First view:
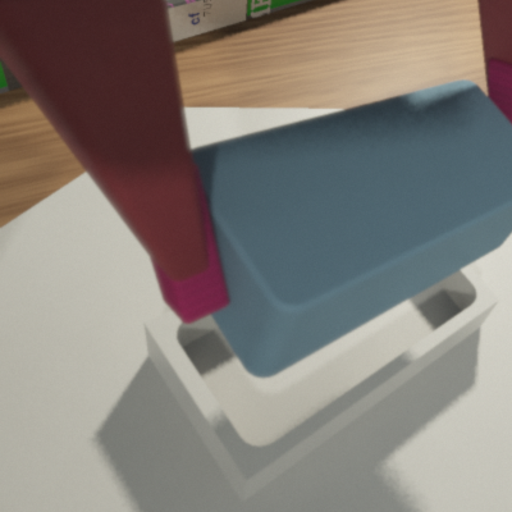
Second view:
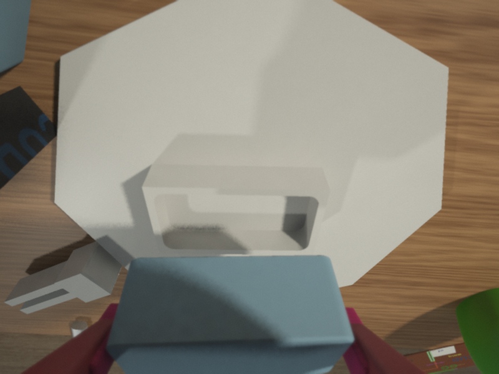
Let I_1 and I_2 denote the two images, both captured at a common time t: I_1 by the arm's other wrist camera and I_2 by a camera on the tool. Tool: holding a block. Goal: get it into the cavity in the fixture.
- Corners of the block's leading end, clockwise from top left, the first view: (170, 243), (430, 150), (504, 242), (256, 382)
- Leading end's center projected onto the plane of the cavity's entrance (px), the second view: (234, 223)
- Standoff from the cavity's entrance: 0.026 m
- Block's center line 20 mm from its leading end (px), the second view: (233, 348)
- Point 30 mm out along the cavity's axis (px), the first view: (372, 231)
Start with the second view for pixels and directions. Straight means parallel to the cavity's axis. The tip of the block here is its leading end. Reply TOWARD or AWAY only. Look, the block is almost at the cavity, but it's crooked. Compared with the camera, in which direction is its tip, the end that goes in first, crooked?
TOWARD
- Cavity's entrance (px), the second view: (236, 224)
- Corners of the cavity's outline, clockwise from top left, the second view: (151, 193), (320, 196), (307, 250), (165, 249)
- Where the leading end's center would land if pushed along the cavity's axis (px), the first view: (339, 308)
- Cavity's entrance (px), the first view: (345, 310)
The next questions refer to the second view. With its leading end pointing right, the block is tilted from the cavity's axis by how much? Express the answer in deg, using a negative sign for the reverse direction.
-3
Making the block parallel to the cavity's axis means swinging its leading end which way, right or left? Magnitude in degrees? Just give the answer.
Right, 3°
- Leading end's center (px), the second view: (232, 280)
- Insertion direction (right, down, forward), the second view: [-0.01, -0.63, 0.78]
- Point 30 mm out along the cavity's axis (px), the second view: (234, 294)
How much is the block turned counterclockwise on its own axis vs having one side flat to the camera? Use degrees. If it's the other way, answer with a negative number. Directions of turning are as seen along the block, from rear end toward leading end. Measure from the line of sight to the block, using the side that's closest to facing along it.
-1
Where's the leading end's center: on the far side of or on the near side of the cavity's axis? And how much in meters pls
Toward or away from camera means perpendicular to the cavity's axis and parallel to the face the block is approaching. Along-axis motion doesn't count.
Near side, 0.001 m
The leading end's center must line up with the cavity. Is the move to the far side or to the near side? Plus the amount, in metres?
Far side, 0.001 m
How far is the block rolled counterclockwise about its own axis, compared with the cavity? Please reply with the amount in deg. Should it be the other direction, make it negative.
-1
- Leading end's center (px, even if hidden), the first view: (361, 242)
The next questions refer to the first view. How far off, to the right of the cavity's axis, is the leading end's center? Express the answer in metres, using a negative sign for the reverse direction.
-0.001
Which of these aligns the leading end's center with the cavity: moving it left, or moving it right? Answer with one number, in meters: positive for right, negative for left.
0.001
